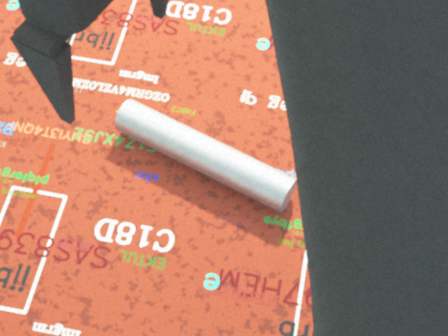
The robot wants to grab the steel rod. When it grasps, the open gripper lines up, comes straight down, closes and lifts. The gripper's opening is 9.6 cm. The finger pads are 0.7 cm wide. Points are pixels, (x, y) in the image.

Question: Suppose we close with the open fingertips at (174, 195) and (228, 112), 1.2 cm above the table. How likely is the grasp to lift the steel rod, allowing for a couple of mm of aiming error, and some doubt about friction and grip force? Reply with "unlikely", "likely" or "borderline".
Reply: likely
